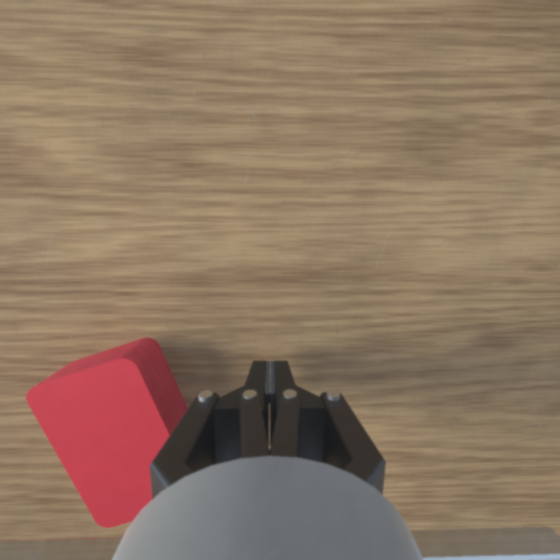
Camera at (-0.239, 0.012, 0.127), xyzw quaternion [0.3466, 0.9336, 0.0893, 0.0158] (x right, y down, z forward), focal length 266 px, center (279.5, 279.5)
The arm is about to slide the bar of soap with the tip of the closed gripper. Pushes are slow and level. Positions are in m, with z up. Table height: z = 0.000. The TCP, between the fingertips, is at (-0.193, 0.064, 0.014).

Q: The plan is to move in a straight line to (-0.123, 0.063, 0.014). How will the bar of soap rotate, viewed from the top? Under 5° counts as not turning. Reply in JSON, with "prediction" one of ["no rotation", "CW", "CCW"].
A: {"prediction": "CW"}

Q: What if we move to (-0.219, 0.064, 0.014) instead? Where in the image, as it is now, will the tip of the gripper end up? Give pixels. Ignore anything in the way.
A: (312, 349)
